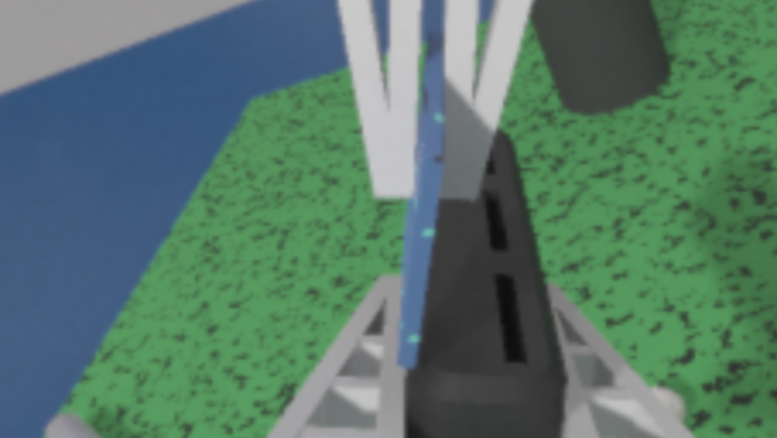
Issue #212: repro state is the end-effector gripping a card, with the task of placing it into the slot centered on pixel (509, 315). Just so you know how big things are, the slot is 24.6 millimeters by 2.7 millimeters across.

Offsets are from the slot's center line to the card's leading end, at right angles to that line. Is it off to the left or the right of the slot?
left
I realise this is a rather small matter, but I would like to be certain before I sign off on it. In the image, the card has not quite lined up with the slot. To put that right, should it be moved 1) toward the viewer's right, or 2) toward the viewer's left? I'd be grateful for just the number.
1
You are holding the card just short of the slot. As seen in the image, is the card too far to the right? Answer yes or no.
No
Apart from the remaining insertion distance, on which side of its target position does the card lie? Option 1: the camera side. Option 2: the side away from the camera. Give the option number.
1
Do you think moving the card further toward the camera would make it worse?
Yes
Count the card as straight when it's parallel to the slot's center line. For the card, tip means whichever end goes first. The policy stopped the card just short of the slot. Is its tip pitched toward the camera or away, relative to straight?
Its tip is pitched away from the camera.
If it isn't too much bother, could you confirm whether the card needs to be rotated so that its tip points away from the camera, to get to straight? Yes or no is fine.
No
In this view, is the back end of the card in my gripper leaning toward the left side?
No
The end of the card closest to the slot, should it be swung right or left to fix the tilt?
It should be swung right.
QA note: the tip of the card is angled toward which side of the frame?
Left
